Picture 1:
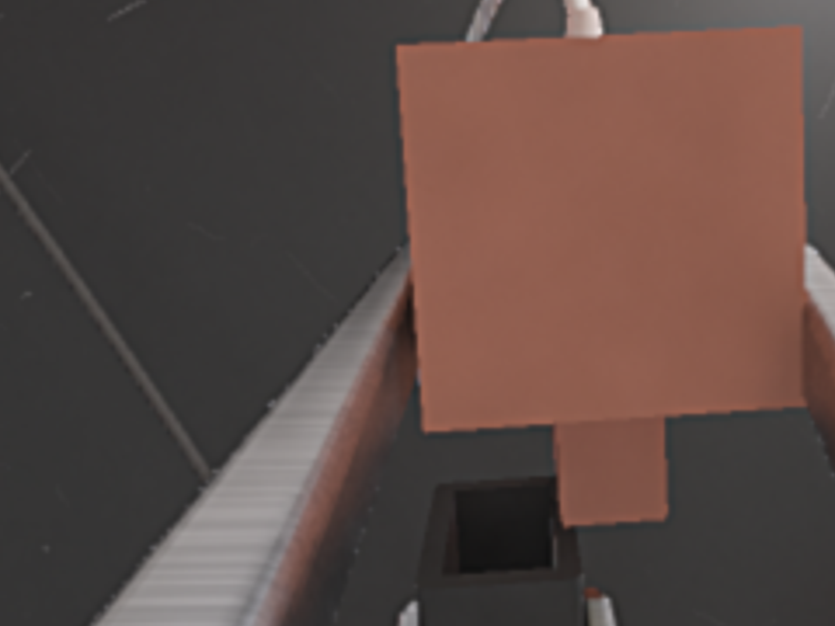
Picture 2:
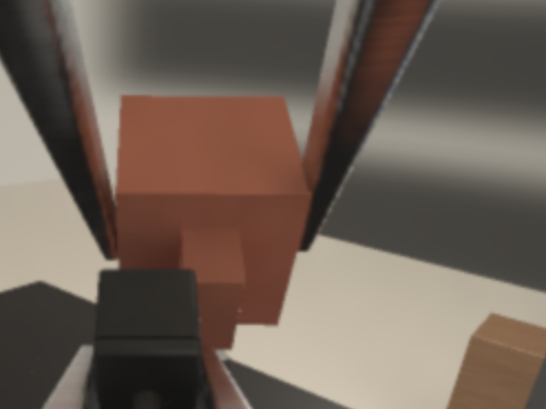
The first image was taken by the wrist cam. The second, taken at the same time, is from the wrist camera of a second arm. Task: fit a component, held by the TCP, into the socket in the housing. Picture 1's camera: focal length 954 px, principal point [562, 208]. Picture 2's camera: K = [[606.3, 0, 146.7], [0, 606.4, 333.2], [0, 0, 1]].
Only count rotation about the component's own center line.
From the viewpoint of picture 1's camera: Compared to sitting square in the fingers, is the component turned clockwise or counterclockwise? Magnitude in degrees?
Counterclockwise, 5°
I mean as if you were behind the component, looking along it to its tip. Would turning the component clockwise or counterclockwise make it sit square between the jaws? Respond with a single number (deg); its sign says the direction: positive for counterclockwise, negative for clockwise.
-5
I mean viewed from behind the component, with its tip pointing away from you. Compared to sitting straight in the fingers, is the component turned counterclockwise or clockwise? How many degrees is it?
Counterclockwise, 5°
